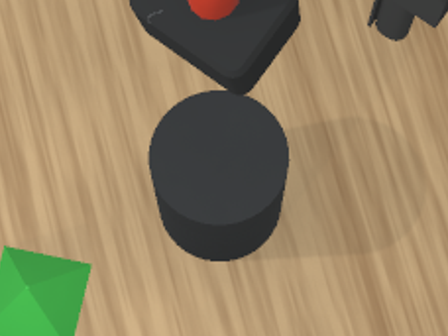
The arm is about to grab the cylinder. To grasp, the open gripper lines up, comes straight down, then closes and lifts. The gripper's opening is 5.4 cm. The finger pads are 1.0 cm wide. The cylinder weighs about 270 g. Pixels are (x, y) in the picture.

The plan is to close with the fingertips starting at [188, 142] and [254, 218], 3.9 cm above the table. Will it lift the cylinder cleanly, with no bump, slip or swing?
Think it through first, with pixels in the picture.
Way in: a finger hits the cylinder at [262, 210].
Answer: No
